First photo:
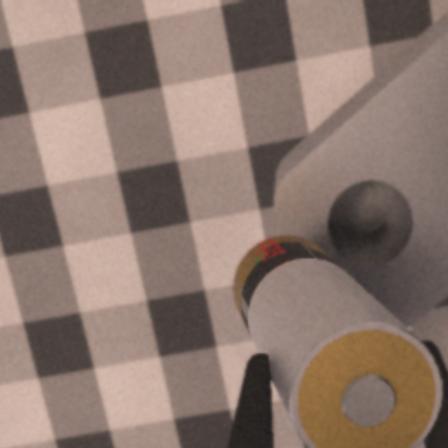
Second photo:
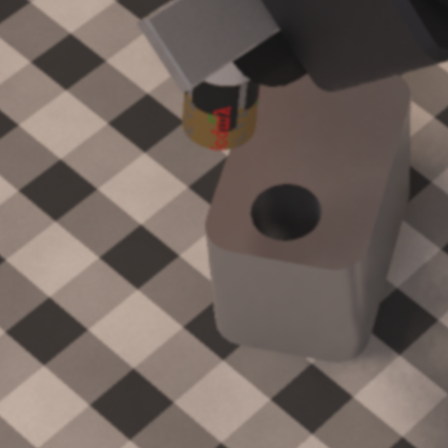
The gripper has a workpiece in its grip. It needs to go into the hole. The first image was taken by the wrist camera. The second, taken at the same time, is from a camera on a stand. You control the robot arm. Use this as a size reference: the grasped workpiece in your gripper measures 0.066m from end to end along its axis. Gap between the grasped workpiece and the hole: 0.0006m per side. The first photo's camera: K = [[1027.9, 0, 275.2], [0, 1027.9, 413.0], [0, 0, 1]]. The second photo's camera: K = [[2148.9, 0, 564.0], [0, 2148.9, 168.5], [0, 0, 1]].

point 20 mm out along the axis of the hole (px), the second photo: (283, 168)
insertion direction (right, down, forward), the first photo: [0.01, -0.33, 0.94]
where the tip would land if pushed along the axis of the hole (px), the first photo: (284, 234)
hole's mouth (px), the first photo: (370, 223)
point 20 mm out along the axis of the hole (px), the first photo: (377, 239)
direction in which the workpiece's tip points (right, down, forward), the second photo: [-0.17, 0.67, 0.72]
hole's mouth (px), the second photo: (286, 212)
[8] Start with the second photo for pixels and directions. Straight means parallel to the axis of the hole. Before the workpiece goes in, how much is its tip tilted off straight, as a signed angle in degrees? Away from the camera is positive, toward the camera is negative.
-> -5.0°
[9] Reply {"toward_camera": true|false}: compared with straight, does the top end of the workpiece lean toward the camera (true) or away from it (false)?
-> {"toward_camera": false}
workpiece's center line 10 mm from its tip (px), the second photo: (221, 96)
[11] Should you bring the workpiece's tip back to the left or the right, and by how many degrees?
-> The right, 7.1°
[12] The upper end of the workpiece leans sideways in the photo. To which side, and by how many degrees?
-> Right, 7.1°
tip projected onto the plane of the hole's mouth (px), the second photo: (231, 251)
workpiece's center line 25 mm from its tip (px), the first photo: (308, 319)
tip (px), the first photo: (284, 287)
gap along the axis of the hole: 55.8 mm
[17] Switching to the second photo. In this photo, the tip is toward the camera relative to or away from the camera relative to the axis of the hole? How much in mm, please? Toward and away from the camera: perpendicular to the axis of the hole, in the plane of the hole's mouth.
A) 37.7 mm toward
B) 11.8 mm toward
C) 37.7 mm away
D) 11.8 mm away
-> B
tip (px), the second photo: (218, 124)
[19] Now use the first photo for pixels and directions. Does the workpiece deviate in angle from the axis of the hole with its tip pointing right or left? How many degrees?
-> left, 8.6°
